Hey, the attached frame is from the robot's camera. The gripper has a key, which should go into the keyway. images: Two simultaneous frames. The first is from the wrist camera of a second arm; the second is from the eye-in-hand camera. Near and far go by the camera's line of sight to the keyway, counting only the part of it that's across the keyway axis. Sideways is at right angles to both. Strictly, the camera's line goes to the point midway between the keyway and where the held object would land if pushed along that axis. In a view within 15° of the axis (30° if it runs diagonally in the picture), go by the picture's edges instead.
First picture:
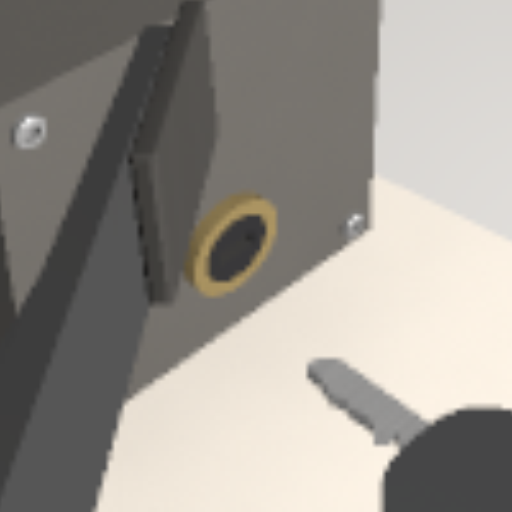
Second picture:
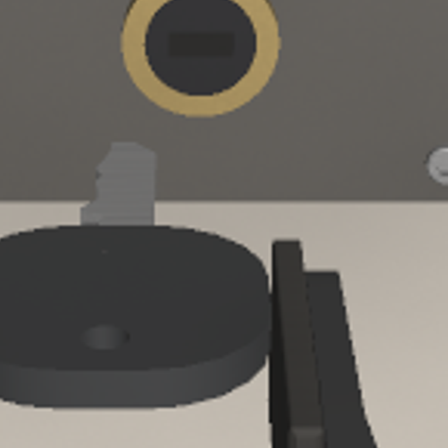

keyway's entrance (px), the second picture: [200, 44]
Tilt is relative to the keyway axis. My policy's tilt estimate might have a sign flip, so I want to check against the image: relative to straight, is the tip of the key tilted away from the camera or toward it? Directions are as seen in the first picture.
The tip is tilted away from the camera.
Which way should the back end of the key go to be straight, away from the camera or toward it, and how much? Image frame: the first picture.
Away from the camera, 3 degrees.
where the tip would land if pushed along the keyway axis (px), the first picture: [198, 280]
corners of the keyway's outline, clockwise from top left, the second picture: [168, 32], [233, 32], [232, 56], [168, 56]
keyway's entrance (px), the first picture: [236, 248]
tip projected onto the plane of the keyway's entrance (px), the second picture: [129, 55]
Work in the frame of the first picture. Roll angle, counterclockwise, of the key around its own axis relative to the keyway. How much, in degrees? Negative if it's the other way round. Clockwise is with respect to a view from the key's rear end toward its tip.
0
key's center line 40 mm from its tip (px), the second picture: [107, 336]
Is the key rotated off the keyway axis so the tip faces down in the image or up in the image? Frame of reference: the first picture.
down
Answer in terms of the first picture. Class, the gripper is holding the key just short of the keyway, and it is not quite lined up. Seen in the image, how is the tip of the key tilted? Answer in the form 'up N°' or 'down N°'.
down 2°
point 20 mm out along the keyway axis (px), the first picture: [322, 312]
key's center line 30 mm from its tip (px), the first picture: [459, 476]
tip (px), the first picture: [311, 368]
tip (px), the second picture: [122, 152]
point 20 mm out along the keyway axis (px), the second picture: [202, 116]
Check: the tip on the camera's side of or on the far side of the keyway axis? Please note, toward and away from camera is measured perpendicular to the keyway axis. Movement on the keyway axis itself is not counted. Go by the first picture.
camera's side
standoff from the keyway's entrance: 2.6 cm
